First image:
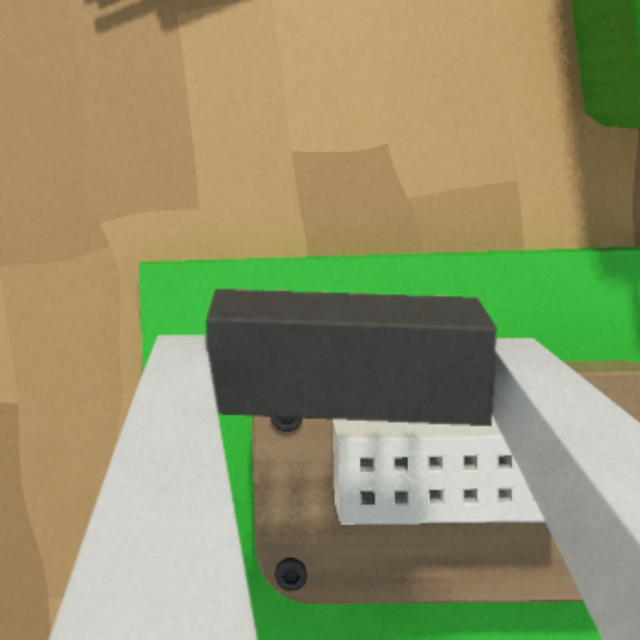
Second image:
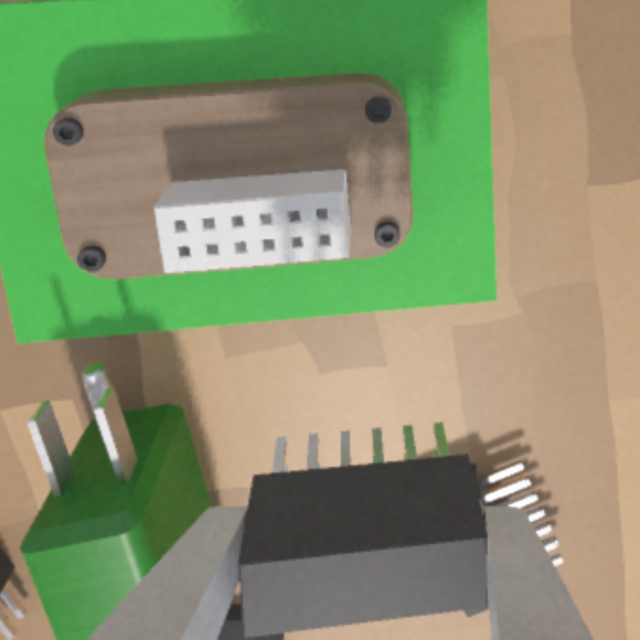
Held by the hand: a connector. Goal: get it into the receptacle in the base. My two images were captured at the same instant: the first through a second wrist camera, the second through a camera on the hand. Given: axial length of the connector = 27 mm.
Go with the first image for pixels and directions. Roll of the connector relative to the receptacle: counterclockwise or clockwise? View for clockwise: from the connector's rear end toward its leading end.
clockwise

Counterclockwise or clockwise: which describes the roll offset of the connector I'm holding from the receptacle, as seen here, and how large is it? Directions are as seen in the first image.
Clockwise, 3°.
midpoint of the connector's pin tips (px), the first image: (340, 316)
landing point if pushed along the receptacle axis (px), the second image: (364, 363)

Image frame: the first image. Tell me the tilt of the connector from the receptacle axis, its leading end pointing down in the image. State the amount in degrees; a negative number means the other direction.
-4

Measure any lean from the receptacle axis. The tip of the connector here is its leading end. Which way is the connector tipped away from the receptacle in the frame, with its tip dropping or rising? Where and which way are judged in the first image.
rising
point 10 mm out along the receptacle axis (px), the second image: (243, 259)
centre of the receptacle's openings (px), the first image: (453, 480)
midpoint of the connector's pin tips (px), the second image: (361, 447)

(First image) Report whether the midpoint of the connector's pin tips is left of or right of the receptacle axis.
left

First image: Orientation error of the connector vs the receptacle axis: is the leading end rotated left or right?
right

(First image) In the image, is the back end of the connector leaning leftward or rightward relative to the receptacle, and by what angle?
Leftward, 3°
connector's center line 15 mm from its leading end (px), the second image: (364, 516)
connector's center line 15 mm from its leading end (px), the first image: (344, 345)
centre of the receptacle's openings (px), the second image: (253, 233)
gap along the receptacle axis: 22.5 mm
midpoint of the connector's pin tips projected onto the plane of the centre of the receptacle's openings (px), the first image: (327, 291)

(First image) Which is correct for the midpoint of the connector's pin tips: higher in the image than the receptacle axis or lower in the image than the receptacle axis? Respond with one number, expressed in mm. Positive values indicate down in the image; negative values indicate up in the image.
-28.3
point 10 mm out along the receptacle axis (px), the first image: (465, 501)

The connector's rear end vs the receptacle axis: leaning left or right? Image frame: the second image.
right
